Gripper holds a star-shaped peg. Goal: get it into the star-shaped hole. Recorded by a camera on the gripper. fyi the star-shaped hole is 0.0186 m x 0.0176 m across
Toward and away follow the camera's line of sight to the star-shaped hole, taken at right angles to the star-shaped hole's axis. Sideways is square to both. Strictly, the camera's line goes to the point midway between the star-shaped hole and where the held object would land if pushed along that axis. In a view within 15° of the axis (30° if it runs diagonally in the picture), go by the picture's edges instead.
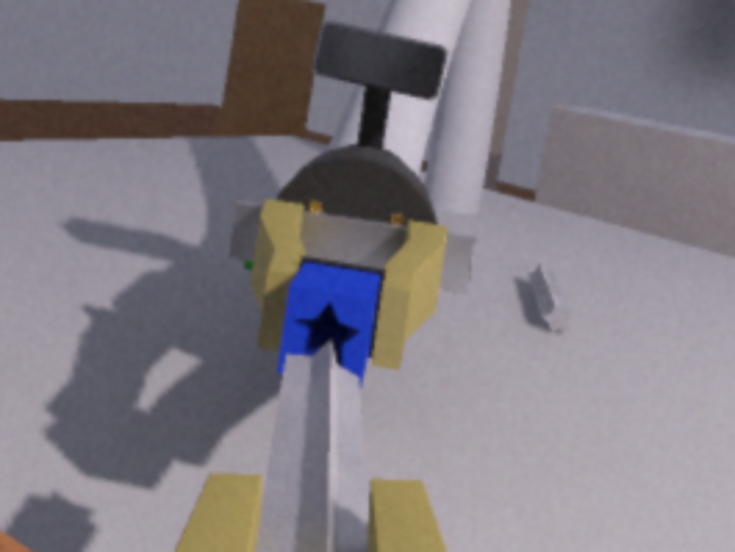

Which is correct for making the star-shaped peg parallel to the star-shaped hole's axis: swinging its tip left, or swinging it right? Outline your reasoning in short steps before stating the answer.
Tip at (318, 377)
50 mm back along its center line: (313, 481)
If it were straight, that would be at (281, 474)
The difference has a component of 31.4 px right
At about 5.61 px/mm, that's 31.4 / 5.61 = 5.6 mm
Its back end leans asin(5.6 / 50) = 6° that way, so its tip points left
=> Right
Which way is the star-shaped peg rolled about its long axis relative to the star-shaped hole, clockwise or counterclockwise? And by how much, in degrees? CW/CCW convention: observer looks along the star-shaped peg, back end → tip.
Clockwise, 10°
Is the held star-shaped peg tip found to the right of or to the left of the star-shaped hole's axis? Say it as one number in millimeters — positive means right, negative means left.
2.2
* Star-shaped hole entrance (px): (325, 336)
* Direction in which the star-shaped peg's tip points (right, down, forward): [-0.02, -0.02, 1.00]
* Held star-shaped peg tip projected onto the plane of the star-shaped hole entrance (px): (331, 342)
